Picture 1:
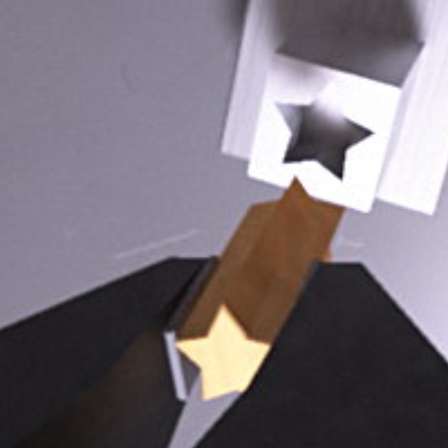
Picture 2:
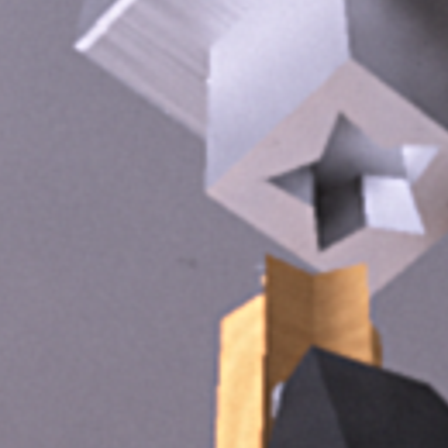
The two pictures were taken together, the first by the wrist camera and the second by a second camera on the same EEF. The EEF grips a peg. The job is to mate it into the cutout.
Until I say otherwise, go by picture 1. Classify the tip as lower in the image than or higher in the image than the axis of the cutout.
Lower

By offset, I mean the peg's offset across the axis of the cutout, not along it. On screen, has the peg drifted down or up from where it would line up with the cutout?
Down

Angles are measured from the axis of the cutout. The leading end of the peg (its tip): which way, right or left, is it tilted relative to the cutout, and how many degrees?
Left, 2°

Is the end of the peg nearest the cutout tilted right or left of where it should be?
left

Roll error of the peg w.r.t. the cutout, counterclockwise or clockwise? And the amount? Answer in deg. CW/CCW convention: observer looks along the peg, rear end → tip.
Counterclockwise, 16°

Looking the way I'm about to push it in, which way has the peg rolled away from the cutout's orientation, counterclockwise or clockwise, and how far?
Counterclockwise, 16°.

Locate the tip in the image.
[300, 218]

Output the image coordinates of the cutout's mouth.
[321, 133]

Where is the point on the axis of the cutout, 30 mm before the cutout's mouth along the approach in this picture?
[260, 224]

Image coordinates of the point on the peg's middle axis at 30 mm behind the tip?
[237, 346]

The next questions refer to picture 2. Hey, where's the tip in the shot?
[306, 306]

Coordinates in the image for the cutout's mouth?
[358, 186]

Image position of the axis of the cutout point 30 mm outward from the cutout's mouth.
[381, 429]

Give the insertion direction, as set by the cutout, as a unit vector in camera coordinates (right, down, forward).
[-0.03, -0.48, 0.88]

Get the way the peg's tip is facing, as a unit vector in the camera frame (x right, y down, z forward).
[0.00, -0.49, 0.87]

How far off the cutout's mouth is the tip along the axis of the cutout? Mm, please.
17.4 mm

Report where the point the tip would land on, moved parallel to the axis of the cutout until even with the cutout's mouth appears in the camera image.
[299, 175]

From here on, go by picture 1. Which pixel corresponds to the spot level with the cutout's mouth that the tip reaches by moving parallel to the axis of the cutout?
[330, 167]
